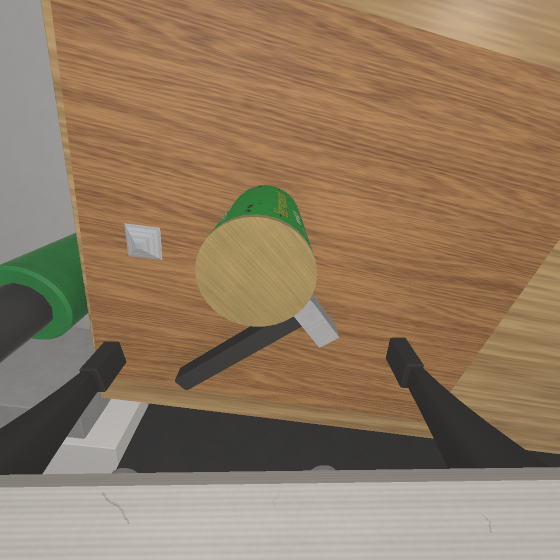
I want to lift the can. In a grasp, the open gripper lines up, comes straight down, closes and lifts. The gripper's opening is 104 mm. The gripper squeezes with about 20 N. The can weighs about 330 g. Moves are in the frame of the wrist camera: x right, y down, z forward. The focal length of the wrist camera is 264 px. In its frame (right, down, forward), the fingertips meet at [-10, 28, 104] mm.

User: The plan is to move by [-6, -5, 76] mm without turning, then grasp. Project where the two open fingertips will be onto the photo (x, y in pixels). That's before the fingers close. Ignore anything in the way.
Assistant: [180, 313] and [332, 311]

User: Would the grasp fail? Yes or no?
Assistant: Yes

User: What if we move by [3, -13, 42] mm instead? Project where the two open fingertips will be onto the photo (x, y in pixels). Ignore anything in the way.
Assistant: [174, 307] and [361, 304]

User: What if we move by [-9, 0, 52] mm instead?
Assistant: [160, 328] and [336, 325]
